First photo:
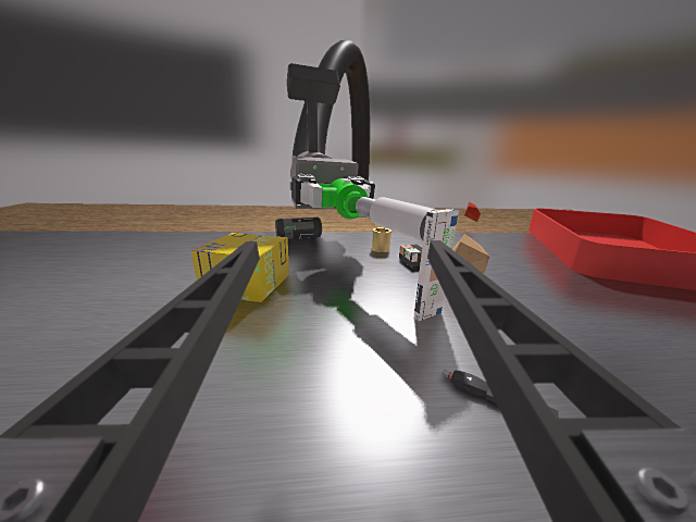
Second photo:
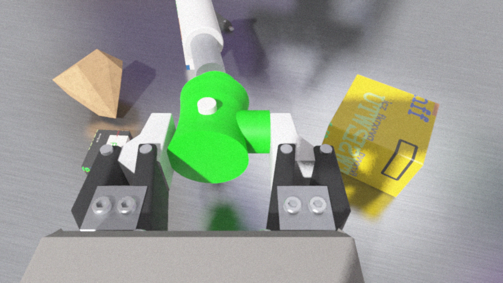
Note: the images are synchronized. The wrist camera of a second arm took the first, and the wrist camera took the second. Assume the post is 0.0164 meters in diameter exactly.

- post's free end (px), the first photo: (362, 205)
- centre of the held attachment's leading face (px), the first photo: (355, 205)
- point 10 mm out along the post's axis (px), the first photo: (357, 204)
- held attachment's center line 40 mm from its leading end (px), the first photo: (343, 195)
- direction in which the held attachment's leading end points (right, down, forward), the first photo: [0.30, 0.42, -0.86]
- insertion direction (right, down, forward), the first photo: [0.51, 0.32, -0.80]
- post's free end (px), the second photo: (210, 75)
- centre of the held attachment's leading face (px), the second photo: (216, 89)
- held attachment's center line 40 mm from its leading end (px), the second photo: (209, 146)
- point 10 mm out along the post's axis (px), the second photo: (213, 87)
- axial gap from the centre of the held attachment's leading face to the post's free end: 11 mm
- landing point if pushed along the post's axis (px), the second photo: (213, 76)
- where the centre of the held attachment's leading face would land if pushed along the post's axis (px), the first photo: (361, 206)
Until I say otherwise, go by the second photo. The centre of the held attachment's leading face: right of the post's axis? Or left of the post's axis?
right
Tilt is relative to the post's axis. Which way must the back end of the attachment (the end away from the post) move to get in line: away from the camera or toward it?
Away from the camera
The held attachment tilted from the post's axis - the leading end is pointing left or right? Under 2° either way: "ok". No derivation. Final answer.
right
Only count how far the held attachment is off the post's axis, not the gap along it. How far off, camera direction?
1 mm too far from the camera.
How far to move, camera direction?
1 mm toward the camera.
